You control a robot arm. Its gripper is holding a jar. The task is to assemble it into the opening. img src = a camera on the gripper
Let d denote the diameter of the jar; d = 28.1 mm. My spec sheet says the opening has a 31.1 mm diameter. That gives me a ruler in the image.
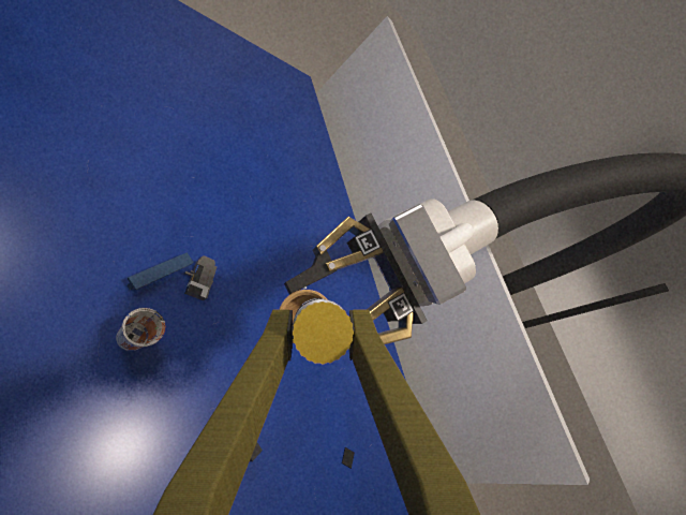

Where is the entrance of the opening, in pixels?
[305, 317]
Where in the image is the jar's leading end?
[317, 321]
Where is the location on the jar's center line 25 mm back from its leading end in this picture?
[319, 325]
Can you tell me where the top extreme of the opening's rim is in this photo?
[306, 294]
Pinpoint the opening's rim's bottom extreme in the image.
[305, 340]
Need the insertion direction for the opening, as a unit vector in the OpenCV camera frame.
[-0.12, 0.11, 0.99]
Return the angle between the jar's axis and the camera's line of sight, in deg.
5
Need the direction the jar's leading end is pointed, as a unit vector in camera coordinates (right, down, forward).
[-0.12, 0.11, 0.99]
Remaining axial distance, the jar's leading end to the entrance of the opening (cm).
Can't tell exactly when looking along the axis: probably 1.00 to 3.50 cm. A look from the side would help.
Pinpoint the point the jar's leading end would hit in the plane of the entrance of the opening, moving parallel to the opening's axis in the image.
[315, 318]
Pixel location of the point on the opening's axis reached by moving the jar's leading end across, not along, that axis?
[306, 320]
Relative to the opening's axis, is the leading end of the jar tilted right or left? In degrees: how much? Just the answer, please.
0°
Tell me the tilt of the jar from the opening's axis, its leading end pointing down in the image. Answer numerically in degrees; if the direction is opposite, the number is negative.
0
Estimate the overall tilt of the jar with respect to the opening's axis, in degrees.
0
